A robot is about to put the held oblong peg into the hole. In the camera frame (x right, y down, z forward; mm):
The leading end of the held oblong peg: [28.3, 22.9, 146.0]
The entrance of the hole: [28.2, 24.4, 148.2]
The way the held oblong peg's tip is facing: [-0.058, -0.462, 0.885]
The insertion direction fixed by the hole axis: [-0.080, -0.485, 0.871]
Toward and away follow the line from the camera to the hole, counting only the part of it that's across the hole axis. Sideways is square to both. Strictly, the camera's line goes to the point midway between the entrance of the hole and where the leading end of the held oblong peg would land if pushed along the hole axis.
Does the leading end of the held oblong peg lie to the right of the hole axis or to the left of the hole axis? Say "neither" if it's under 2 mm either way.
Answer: neither
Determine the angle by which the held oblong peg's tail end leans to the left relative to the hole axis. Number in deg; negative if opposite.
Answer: 0.6
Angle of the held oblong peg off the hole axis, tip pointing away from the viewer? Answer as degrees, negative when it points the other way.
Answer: 1.9
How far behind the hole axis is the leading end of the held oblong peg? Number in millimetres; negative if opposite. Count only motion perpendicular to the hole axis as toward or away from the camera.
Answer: -2.3
